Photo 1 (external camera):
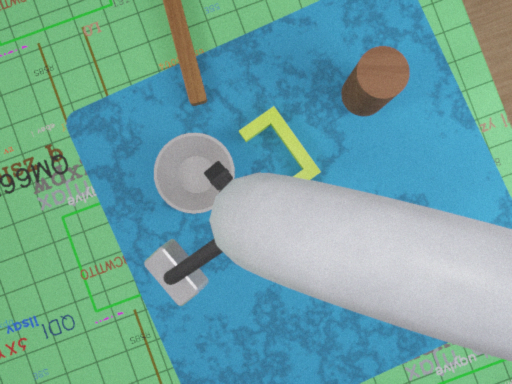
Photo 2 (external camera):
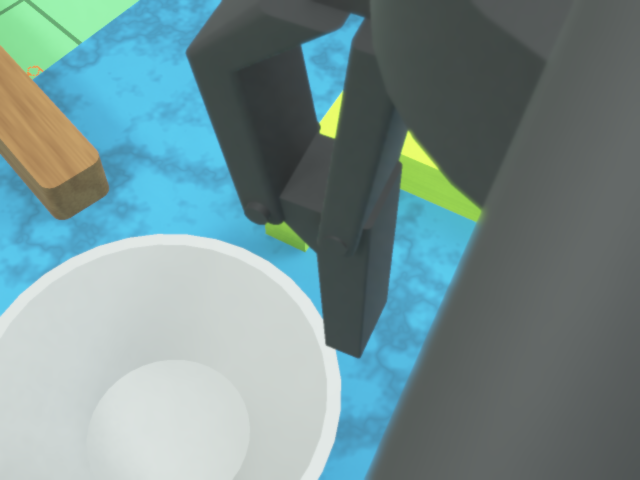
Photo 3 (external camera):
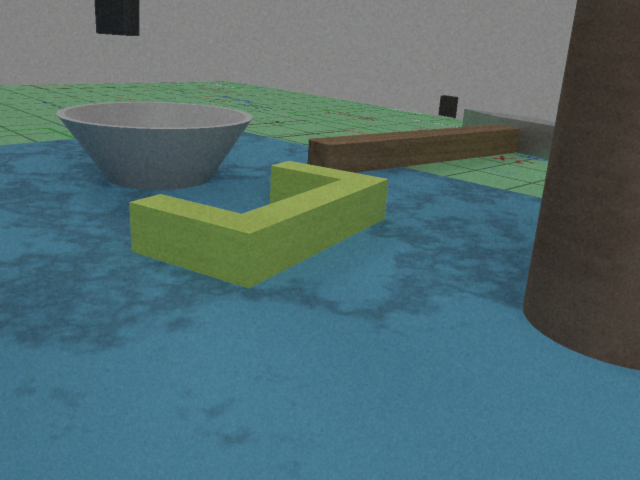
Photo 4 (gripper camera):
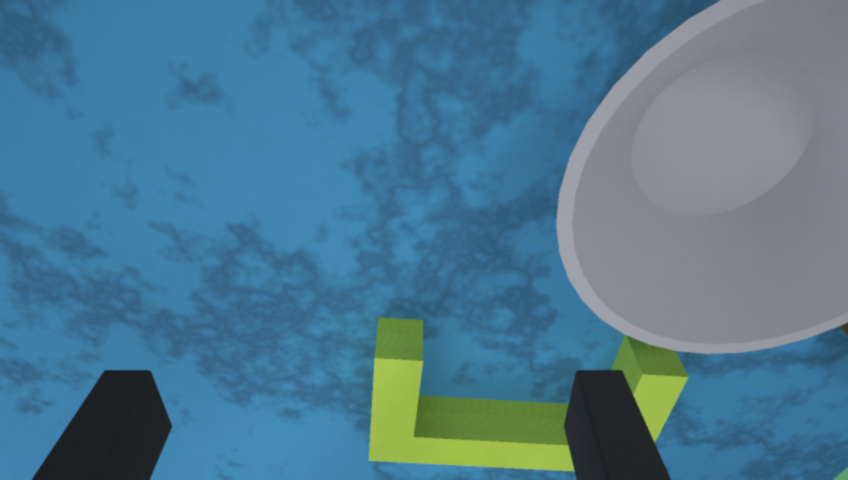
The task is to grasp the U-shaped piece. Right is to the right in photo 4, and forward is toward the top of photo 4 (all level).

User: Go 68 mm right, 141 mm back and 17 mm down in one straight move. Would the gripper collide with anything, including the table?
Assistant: No.
